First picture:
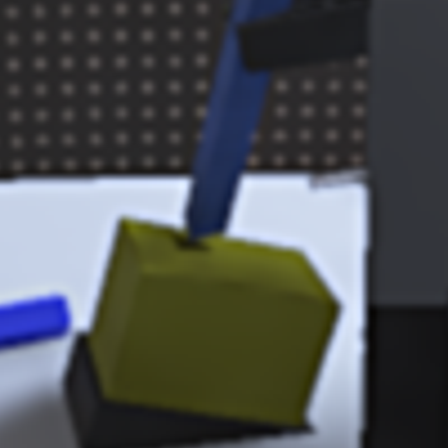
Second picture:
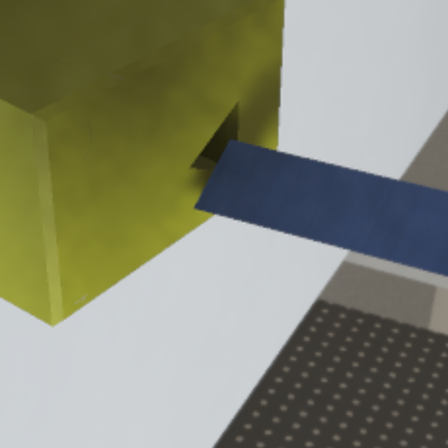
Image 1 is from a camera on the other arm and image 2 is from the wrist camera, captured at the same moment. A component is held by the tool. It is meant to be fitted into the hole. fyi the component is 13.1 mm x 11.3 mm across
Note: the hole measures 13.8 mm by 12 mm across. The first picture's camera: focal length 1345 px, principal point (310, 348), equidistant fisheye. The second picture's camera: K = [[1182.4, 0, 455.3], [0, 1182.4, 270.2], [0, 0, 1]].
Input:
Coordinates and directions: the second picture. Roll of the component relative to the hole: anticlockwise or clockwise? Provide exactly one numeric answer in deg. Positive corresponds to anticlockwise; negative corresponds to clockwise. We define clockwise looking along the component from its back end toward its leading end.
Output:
0
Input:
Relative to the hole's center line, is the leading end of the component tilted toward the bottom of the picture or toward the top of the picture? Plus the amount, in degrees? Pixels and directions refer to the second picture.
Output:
down, 10°
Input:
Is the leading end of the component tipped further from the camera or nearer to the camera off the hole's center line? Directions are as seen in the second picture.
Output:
further
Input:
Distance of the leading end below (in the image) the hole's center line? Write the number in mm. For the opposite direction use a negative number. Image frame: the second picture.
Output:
5.6
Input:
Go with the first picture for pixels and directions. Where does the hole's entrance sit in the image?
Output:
(188, 243)
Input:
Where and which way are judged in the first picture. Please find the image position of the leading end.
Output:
(199, 230)
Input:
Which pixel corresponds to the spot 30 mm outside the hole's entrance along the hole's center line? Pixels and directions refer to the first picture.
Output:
(221, 133)
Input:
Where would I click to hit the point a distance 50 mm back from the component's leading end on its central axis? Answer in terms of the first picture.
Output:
(245, 51)
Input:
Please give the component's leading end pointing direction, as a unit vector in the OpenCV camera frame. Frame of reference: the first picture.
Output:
[-0.25, 0.81, 0.52]
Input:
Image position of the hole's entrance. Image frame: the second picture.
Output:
(222, 147)
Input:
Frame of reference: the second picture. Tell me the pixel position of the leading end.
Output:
(221, 186)
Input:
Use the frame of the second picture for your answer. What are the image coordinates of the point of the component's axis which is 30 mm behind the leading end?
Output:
(388, 229)
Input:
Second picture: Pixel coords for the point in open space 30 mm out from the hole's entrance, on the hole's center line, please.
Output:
(379, 220)
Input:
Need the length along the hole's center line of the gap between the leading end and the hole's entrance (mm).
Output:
2.6 mm
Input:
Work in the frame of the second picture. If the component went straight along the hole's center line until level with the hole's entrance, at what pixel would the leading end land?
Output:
(208, 179)
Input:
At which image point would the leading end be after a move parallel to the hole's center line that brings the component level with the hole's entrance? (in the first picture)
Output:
(197, 239)
